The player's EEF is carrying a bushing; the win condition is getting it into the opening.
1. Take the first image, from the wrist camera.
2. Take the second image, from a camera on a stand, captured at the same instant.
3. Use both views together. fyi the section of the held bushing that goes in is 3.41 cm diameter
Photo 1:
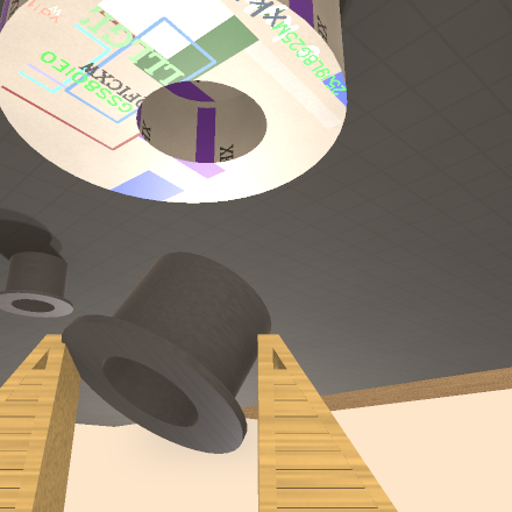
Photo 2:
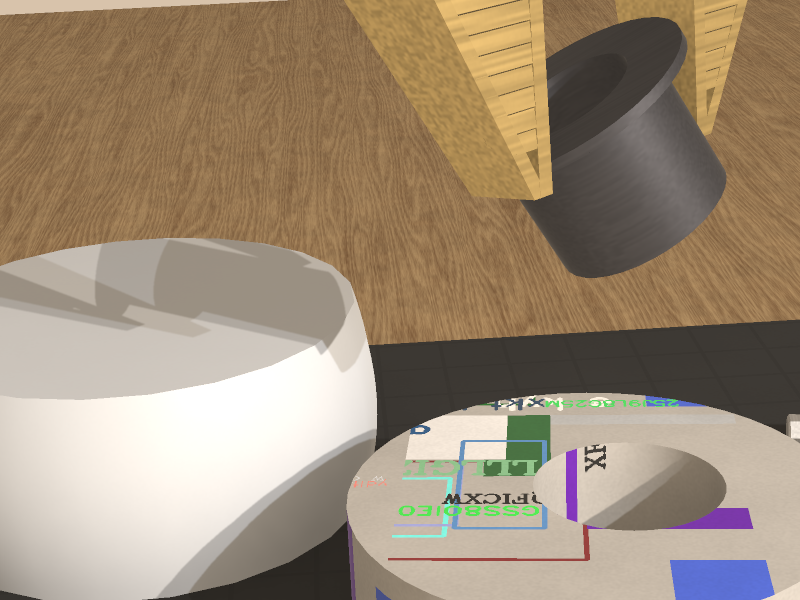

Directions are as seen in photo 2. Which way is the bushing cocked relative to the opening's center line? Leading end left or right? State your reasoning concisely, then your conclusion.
Leading end at [642, 216]
20 mm back along its center line: [588, 131]
If it were straight, that would be at [643, 110]
The difference has a component of 55.2 px left
At about 5.62 px/mm, that's 55.2 / 5.62 = 9.8 mm
Its back end leans asin(9.8 / 20) = 29° that way, so its leading end points right
Final answer: right

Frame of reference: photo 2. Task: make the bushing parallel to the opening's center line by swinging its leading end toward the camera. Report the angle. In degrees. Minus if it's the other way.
+12

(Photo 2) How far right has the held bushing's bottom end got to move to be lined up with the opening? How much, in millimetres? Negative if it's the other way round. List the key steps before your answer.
Leading end at [642, 216], opening at [628, 484]
Gap along the axis ≈ 53.7 mm
Pushed straight in, it lands at [640, 477]
Its miss has a component of 11.0 px right
Scale that way ≈ 5.18 px/mm
Offset = 11.0 / 5.18 = 2.1 mm
Final answer: -2.1

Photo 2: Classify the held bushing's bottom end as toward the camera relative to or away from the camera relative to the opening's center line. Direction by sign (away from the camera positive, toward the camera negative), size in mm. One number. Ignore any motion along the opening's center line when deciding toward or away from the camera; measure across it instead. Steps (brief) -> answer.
Photo 2: leading end at [642, 216], opening at [628, 484]
Photo 1: leading end at [209, 303], opening at [202, 126]
Let g be the gap along the axis, d the offset away from photo 2's camera, and s the offset to the right in photo 2
s ≈ 2.1 mm
In photo 2 it looks 49.1 mm out along the axis: 0.89 g + 0.45 d = 49.1
In photo 1 it looks 42.6 mm out along the axis: 0.8 g - 0.4 d + 0.45 s = 42.6
Solving: g = 53.6 mm, d = 3.1 mm
Final answer: +3.1
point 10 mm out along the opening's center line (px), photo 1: [201, 155]
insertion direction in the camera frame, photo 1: [0.00, -0.93, 0.37]
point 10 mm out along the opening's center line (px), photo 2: [629, 437]
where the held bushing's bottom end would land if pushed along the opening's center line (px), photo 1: [214, 126]

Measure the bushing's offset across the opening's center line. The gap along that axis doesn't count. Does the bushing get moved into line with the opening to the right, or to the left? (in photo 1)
left

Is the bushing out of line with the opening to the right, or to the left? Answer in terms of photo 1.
right
